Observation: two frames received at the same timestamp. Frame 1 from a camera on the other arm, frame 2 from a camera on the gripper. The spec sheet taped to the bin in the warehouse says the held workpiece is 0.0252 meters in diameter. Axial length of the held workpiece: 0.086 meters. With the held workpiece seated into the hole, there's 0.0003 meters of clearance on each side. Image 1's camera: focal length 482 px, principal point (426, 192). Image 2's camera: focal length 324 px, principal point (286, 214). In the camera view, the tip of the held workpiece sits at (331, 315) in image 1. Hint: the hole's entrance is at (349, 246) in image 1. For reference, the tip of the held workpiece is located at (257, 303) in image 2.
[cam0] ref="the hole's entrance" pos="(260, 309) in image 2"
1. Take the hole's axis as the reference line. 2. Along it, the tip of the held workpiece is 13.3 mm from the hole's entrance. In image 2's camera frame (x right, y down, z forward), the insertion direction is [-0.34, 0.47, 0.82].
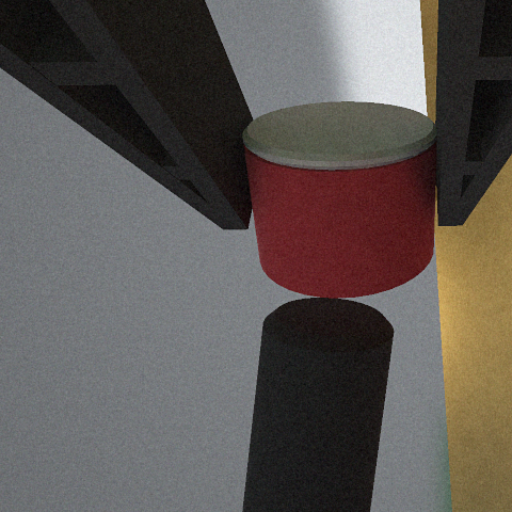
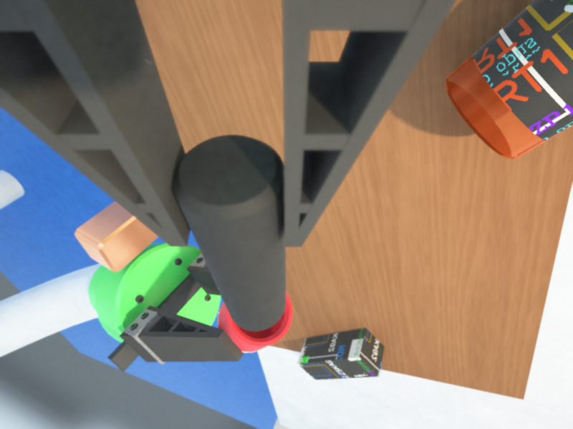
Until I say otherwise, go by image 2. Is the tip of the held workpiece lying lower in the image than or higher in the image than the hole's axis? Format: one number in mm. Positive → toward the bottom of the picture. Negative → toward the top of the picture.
0.7
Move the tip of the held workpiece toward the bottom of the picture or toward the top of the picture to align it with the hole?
Up
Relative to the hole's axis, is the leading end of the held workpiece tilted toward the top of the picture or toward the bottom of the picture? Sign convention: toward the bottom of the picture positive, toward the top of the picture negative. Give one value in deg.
5
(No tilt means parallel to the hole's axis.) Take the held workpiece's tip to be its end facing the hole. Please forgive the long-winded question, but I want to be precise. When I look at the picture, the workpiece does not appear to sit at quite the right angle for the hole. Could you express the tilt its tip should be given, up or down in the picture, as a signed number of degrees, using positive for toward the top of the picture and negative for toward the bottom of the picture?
+5°
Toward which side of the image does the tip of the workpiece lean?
Right
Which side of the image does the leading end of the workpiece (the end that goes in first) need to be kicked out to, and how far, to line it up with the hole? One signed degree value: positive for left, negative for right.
20°
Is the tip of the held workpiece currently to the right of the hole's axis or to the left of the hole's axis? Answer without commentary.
Left
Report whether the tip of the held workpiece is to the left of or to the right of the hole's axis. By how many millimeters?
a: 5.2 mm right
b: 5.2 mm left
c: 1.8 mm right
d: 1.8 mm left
b
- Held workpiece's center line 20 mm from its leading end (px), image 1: (319, 411)
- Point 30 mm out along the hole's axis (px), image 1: (354, 365)
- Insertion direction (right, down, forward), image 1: [0.02, -0.91, -0.41]
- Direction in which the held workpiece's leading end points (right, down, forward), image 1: [0.13, -0.99, -0.08]
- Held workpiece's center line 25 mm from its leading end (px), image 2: (252, 279)
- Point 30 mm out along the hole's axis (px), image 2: (281, 292)
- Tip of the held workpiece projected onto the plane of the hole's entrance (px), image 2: (249, 310)
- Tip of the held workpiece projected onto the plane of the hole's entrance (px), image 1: (327, 256)
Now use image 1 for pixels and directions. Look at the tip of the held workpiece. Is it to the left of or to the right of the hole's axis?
Left
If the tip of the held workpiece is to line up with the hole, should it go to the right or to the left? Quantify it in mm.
4.1 mm right
